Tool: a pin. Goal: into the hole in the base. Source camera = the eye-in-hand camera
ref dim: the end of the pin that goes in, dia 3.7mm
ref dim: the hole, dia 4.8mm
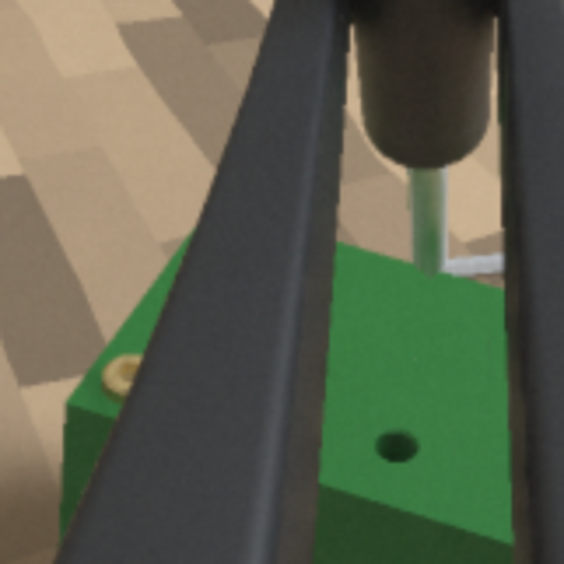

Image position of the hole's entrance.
[395, 444]
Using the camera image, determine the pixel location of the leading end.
[430, 276]
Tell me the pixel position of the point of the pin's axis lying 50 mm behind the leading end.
[423, 33]
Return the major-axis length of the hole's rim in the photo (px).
42 px
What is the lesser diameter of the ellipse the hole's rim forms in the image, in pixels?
30 px
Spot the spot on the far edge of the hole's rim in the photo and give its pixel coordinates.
[398, 430]
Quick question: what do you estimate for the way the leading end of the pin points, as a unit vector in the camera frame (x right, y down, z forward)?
[0.00, 0.55, 0.83]
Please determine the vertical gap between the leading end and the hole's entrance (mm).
26.2 mm
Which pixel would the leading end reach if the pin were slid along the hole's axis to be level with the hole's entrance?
[398, 462]
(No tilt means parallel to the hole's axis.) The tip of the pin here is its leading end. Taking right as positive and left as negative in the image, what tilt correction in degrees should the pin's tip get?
-4.3°
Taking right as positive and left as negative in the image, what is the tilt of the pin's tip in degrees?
4.3°
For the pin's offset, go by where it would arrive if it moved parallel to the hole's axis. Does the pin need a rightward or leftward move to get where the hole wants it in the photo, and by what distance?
Leftward, 0.7 mm
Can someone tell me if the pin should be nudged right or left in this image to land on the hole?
It should be nudged left.
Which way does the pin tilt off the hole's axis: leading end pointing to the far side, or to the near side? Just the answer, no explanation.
far side
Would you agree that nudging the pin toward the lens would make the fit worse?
Yes
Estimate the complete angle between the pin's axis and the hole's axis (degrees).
31.1 deg
